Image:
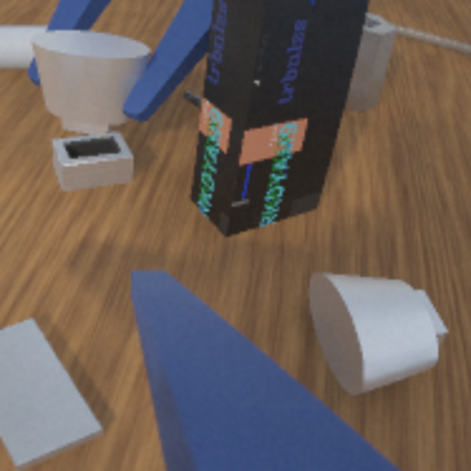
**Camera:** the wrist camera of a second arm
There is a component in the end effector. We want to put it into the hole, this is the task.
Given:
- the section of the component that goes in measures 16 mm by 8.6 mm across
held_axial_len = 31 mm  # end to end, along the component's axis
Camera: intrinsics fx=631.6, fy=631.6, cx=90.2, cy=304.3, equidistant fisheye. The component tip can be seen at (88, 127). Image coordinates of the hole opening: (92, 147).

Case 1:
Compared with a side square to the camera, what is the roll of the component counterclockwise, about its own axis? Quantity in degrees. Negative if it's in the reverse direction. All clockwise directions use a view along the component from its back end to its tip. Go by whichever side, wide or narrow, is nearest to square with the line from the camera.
-18

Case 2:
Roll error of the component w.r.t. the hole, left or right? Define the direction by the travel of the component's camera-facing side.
left

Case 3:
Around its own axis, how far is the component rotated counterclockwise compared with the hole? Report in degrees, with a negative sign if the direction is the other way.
-32

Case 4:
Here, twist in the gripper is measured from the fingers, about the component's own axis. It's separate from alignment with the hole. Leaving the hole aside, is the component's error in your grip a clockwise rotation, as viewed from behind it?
No

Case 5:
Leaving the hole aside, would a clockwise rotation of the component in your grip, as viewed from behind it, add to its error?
No

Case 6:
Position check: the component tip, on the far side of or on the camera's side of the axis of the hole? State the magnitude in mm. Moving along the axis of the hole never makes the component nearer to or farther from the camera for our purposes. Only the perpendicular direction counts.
1.5 mm to the far side

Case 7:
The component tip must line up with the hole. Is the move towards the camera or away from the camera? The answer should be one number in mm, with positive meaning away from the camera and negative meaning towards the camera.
-1.5

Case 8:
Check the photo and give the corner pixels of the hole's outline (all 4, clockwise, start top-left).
(65, 143), (111, 137), (119, 151), (71, 157)

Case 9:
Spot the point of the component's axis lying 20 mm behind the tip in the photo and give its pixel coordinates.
(89, 74)

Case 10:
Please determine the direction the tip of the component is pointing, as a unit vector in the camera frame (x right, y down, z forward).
[-0.01, 0.69, 0.72]

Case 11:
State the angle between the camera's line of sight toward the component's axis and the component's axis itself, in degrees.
60

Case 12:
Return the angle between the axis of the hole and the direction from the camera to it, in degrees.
58

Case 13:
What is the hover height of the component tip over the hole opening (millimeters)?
7.1

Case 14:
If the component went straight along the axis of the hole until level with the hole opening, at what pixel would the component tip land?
(88, 145)
